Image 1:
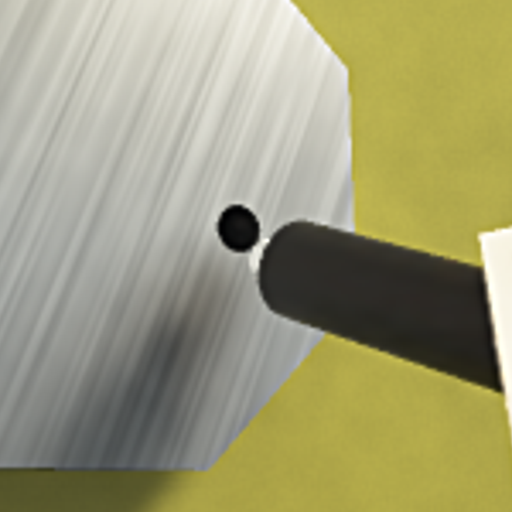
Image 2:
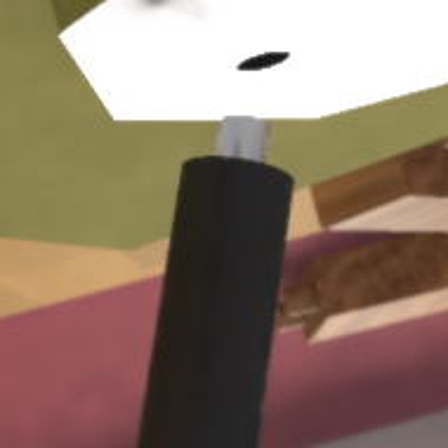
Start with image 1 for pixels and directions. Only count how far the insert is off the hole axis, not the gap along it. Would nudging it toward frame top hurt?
No
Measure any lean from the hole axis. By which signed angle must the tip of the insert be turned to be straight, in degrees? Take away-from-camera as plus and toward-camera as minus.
+5°
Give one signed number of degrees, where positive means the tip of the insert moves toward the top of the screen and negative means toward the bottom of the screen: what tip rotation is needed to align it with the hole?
-22
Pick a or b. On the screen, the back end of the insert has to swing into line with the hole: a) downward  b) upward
b
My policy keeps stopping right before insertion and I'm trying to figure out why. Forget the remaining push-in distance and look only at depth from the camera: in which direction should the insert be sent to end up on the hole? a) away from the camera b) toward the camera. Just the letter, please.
a
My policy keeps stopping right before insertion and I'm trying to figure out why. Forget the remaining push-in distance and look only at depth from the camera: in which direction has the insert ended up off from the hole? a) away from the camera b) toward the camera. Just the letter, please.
b
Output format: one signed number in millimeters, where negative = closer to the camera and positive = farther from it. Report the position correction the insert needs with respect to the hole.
2
